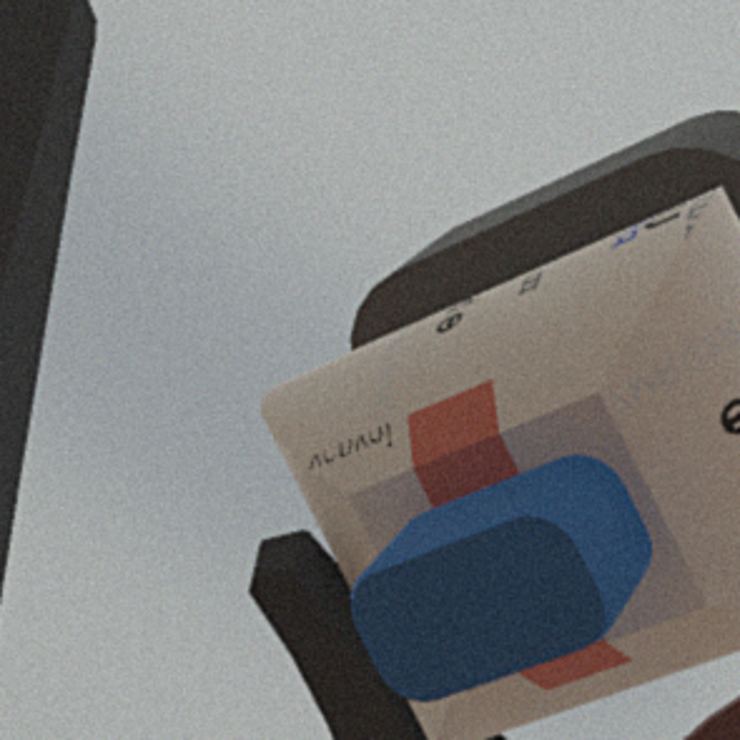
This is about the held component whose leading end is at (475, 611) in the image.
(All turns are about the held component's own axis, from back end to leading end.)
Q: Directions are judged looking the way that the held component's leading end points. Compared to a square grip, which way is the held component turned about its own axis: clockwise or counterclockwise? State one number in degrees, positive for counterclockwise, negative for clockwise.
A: -9

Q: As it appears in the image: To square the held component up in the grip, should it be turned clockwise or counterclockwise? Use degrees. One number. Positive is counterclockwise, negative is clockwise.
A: -9

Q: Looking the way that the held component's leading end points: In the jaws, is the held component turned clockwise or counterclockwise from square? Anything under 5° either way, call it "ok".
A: Clockwise

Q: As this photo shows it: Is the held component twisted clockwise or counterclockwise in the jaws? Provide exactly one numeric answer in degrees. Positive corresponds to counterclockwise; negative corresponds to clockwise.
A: 9
